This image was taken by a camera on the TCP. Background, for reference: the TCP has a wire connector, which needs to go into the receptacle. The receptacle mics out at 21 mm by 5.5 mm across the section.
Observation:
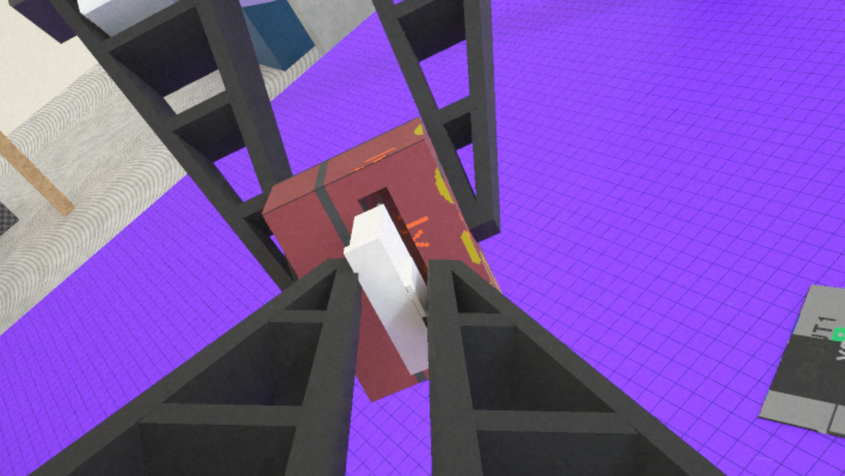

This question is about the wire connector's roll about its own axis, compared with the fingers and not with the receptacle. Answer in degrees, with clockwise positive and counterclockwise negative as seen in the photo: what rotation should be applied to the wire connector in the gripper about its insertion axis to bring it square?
+26°
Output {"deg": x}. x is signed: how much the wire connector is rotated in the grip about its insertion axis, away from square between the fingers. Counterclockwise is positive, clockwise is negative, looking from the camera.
{"deg": 26}
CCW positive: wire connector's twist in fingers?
+26°
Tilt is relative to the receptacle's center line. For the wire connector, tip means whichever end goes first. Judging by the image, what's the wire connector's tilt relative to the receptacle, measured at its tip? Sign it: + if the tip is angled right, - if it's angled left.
2°
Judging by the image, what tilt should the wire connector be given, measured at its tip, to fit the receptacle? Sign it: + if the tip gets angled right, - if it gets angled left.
-2°
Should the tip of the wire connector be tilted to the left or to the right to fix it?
The tip should be tilted to the left.
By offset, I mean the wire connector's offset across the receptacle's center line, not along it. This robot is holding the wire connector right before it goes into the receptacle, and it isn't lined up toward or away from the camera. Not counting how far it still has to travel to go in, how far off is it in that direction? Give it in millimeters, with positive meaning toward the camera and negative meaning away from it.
+1.1 mm
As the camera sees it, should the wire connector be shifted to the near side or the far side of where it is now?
the far side
